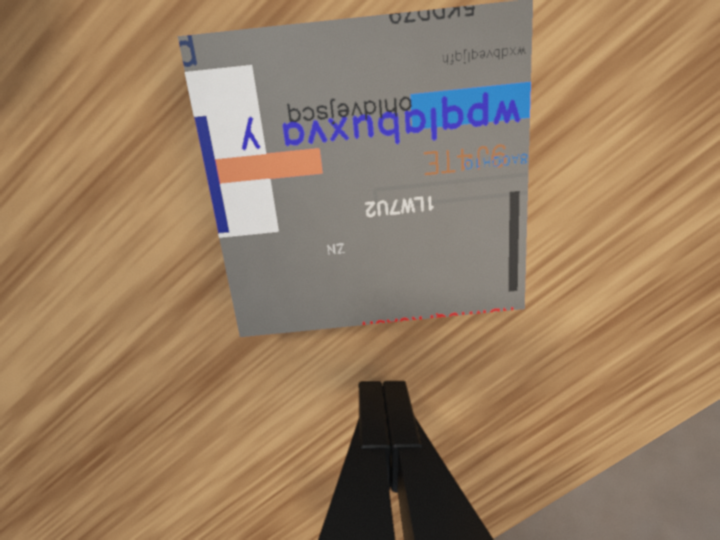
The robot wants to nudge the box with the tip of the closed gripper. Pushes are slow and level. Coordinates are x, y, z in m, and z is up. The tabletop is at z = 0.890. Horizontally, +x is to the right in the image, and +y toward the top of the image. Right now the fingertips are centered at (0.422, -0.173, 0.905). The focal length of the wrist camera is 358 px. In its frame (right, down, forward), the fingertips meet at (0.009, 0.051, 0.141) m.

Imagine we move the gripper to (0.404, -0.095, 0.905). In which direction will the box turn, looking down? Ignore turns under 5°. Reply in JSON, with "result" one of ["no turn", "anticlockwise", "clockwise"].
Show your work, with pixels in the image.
The push goes from (382, 400) to (330, 198).
In the image, it goes mostly up.
The center of mass is at (367, 185).
The push's line passes left of the center of mass.
Pushing up, left of the center of mass, turns it clockwise.
Answer: {"result": "clockwise"}
